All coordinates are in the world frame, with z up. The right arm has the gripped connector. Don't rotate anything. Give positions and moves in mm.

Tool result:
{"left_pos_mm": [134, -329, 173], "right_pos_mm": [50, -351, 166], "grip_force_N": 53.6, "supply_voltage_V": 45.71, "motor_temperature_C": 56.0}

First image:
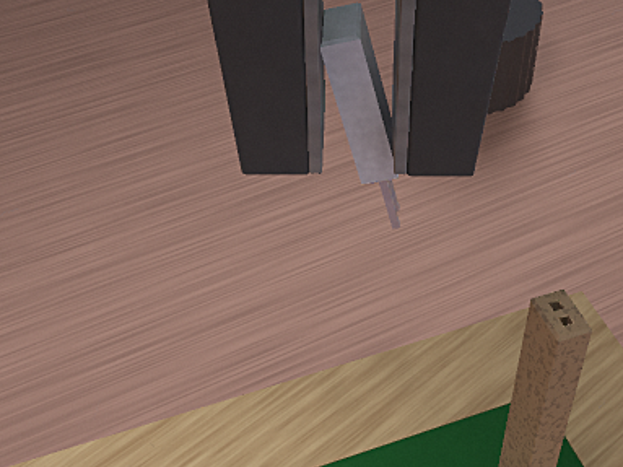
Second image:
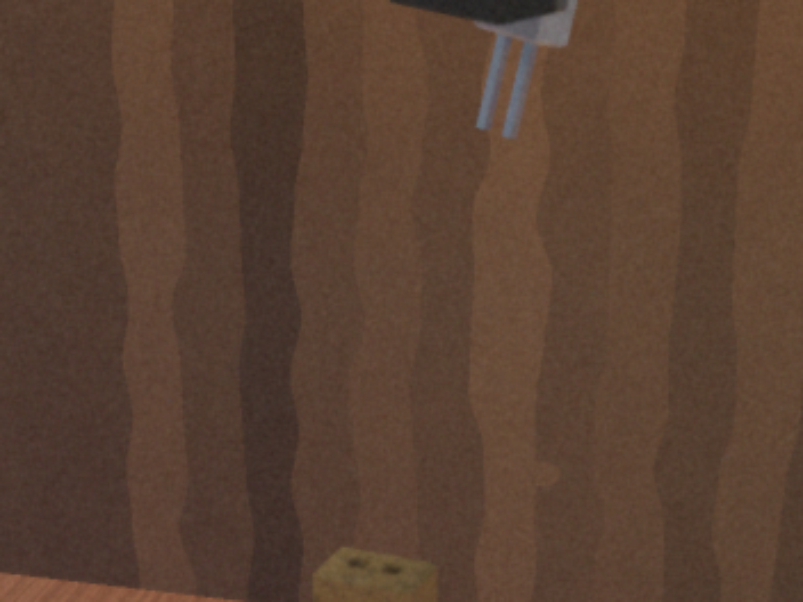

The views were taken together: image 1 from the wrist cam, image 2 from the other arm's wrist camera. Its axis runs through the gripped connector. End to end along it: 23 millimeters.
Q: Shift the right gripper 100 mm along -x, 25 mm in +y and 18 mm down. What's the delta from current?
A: [-100, 25, -18]

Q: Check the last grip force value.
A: 53.6 N

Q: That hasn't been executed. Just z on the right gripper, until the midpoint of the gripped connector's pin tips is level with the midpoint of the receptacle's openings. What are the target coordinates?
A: [50, -351, 141]
